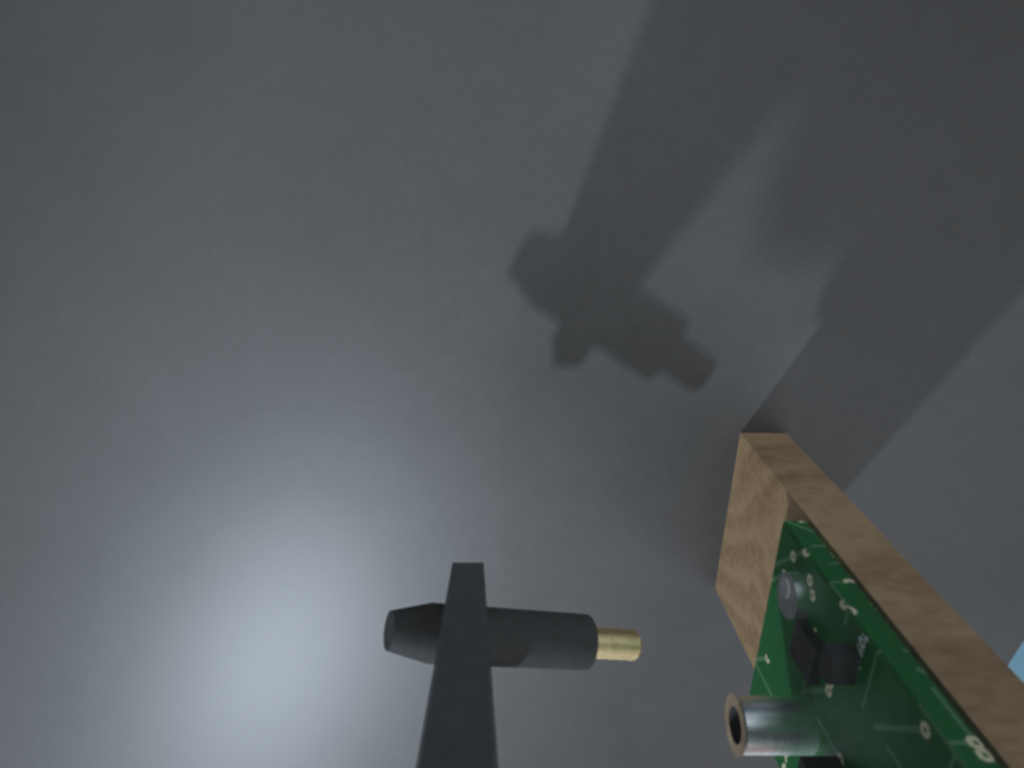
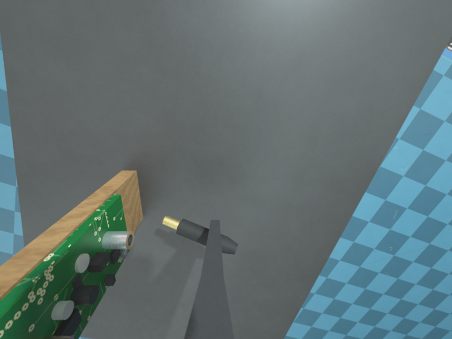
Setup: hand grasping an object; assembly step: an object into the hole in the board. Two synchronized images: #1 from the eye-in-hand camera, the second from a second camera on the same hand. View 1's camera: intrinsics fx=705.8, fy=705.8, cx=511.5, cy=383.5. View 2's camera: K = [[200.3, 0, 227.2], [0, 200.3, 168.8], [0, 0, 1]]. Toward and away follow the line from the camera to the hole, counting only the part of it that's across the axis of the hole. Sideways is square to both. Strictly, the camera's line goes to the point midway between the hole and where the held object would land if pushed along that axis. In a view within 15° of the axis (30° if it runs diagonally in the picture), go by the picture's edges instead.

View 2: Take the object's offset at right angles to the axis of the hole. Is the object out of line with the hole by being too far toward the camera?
No
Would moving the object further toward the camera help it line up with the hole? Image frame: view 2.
Yes
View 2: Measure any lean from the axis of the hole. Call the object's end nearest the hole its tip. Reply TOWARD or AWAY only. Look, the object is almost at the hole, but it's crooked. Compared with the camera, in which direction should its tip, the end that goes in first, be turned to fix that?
TOWARD
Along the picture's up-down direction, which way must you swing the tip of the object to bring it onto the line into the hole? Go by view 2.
Downward
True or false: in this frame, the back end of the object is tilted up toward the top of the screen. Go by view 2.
False
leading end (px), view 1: (636, 644)
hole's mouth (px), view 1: (735, 725)
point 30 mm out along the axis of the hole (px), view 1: (553, 725)
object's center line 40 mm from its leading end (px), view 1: (433, 633)
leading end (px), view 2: (163, 219)
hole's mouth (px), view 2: (130, 240)
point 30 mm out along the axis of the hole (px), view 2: (187, 240)
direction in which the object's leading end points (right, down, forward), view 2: [-0.93, -0.35, 0.09]
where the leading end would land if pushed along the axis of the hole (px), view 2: (142, 219)
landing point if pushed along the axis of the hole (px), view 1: (702, 645)
